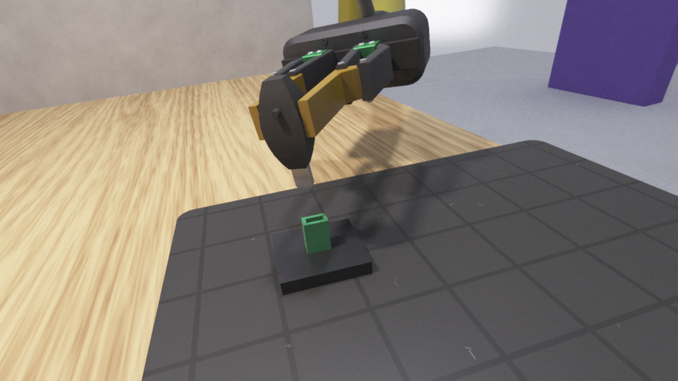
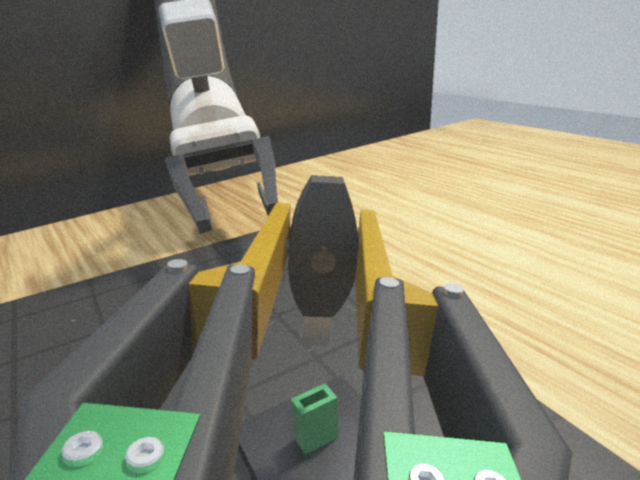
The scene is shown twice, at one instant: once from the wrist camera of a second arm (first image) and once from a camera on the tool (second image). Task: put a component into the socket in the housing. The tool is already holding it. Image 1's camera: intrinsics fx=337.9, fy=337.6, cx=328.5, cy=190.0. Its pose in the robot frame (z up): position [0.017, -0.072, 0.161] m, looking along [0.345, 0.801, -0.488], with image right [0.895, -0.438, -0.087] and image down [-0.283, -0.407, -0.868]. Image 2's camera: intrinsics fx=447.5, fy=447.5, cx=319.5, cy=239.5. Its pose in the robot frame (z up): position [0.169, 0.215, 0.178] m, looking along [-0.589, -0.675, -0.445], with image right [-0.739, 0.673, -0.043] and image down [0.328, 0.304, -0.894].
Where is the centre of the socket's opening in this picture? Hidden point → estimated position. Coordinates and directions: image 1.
(314, 219)
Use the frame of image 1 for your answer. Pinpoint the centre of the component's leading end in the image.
(305, 187)
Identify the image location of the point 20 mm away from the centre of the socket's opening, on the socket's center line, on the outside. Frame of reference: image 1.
(311, 193)
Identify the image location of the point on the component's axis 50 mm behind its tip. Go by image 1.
(284, 110)
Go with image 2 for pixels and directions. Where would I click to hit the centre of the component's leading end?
(315, 343)
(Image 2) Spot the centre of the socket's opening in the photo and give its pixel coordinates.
(314, 398)
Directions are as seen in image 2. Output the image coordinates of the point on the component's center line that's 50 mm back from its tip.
(323, 228)
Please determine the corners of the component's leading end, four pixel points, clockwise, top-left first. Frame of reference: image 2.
(304, 340), (325, 341), (326, 346), (304, 345)
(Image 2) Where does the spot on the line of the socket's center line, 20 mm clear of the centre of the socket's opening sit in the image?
(311, 361)
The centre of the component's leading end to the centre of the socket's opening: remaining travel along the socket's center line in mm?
26.4 mm
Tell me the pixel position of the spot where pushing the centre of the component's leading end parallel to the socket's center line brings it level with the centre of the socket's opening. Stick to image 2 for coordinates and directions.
(318, 392)
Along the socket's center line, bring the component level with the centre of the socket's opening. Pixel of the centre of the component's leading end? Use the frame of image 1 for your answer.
(310, 221)
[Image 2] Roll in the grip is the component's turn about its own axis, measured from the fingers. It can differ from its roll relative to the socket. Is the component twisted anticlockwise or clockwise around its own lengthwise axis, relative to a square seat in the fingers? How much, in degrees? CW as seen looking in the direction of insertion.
anticlockwise, 5 deg
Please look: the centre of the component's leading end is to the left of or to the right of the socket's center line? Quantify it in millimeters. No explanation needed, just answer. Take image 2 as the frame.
right, 1.9 mm
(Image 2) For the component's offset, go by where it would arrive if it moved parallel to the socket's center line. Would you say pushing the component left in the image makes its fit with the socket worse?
No
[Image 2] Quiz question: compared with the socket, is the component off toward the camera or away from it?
Away from it
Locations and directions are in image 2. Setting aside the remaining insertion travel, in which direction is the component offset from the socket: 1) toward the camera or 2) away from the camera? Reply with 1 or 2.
2
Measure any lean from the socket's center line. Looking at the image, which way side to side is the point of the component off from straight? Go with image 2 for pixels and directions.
Left
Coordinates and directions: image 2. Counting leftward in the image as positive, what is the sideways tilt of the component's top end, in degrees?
-6°
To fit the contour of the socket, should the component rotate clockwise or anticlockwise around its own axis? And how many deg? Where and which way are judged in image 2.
anticlockwise, 28 deg
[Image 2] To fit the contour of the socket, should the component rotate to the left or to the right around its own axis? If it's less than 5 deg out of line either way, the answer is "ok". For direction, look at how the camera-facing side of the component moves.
right
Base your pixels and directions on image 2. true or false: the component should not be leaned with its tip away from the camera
false
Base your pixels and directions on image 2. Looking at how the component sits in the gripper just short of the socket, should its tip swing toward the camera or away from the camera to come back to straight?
Its tip should swing 3° away from the camera.
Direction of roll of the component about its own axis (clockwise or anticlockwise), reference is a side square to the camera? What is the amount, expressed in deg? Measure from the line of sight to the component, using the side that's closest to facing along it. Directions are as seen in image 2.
anticlockwise, 4 deg
